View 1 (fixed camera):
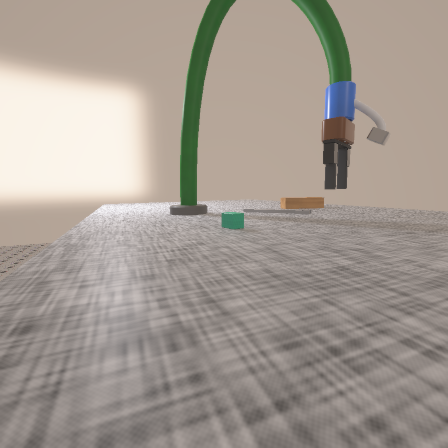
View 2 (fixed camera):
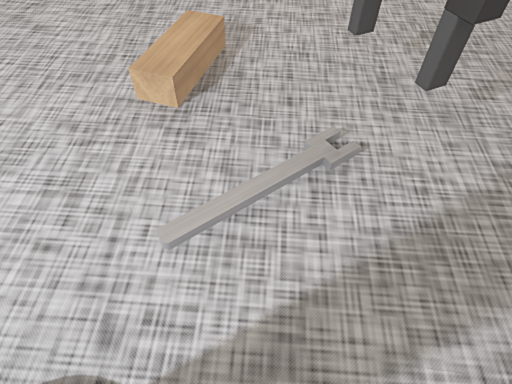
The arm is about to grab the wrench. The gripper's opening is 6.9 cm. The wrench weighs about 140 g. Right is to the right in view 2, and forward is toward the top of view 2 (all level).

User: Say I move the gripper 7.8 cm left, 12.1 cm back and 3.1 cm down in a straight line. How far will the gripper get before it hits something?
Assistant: All the way
